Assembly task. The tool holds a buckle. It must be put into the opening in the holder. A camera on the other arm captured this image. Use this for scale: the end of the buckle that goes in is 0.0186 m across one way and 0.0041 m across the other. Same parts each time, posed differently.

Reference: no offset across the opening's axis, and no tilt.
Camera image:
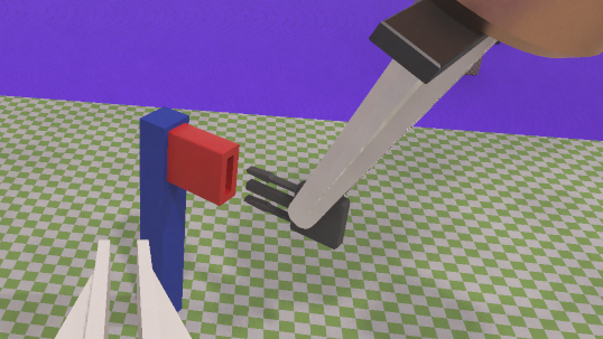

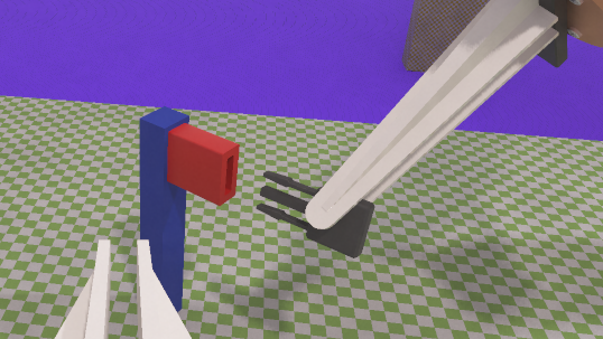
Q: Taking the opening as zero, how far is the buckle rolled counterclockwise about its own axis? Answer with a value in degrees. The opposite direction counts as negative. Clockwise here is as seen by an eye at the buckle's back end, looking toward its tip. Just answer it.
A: -12
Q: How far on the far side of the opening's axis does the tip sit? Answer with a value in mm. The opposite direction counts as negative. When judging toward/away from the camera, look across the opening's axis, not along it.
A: -6.5
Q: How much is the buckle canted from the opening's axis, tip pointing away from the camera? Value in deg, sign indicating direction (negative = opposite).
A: -2
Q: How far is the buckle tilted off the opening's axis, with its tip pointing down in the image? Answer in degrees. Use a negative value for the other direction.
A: 1
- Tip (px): (262, 189)
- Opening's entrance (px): (229, 175)

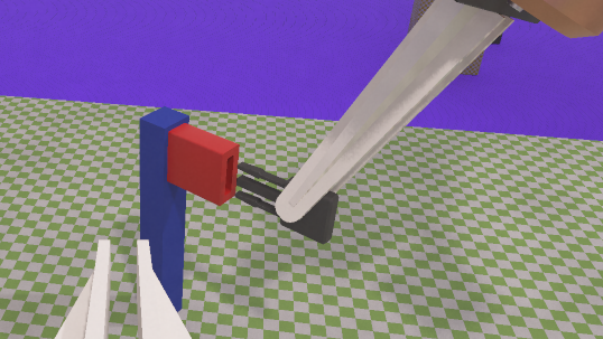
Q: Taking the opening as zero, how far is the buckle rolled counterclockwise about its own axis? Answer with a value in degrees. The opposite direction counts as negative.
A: 0
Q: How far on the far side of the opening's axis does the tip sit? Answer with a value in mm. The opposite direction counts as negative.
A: 0.0
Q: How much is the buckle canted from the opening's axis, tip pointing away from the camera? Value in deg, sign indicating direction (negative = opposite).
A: 0
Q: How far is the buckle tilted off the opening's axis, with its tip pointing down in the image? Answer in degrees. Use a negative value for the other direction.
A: 0
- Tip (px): (238, 179)
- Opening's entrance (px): (229, 175)

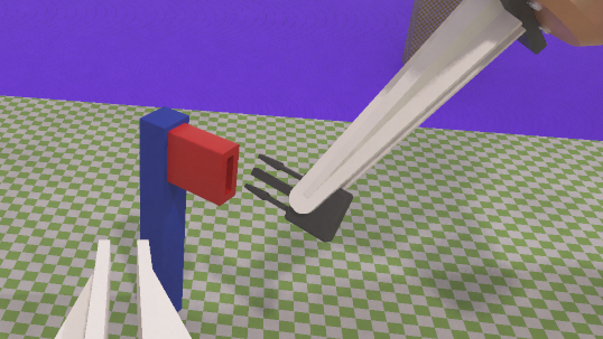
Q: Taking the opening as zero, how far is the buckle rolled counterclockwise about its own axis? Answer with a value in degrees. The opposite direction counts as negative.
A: -28
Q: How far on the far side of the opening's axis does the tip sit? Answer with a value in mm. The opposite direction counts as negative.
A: 9.2
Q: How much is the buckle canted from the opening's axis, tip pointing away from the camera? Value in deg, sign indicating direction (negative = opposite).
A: 2
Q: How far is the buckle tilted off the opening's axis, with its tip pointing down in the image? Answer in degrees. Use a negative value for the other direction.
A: -6
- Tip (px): (253, 170)
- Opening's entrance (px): (229, 175)

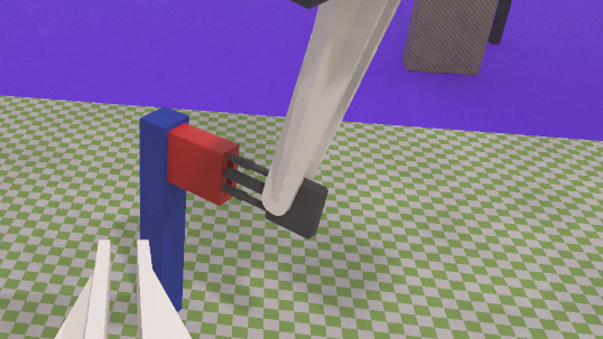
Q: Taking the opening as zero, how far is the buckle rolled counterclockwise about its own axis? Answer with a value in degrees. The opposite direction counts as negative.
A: -11
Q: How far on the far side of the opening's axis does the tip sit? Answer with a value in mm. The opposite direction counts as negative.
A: -4.4
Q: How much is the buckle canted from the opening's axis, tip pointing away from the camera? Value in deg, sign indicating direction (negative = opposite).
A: -2
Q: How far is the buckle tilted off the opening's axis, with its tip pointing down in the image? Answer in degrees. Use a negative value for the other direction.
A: -1
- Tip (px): (226, 171)
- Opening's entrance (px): (229, 175)

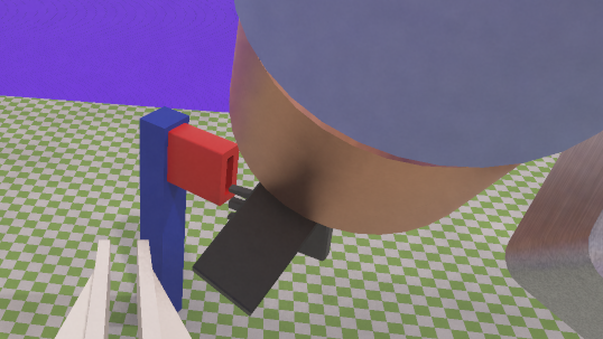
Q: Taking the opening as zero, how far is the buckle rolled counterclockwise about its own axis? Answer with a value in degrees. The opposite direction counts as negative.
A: 3
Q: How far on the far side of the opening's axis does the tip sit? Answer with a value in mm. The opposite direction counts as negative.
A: -1.2
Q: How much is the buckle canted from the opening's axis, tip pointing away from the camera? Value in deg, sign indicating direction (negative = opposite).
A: -6
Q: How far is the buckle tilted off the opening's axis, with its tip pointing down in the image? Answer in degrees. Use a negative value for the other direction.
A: 5
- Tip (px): (230, 201)
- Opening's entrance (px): (229, 175)

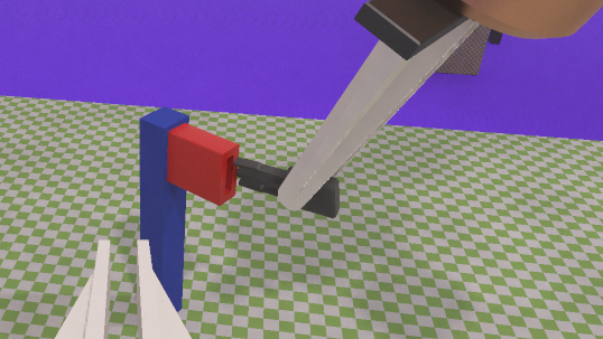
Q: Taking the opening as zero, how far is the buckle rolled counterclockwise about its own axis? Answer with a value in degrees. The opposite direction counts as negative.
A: 25
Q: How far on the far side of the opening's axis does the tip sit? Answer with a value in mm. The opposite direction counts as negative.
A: 4.0
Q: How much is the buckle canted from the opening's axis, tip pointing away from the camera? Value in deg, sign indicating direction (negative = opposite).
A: -8
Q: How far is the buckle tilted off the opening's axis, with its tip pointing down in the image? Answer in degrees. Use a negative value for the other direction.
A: 7
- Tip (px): (237, 171)
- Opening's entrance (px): (229, 175)

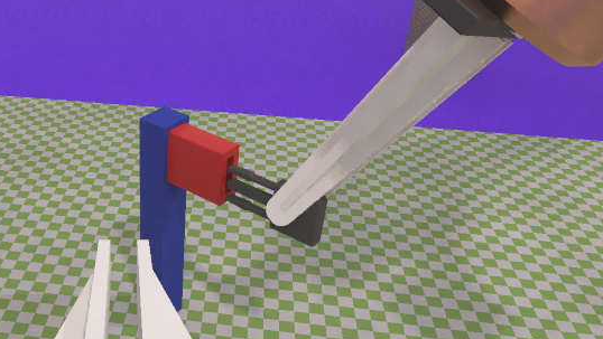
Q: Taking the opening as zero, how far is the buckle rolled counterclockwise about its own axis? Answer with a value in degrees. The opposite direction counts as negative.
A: -2
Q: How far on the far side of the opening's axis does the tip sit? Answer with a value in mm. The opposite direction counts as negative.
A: 0.9
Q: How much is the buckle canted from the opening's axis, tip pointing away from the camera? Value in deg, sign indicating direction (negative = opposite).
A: 0
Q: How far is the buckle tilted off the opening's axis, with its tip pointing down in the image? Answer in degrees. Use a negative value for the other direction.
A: 0
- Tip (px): (229, 182)
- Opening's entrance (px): (229, 175)
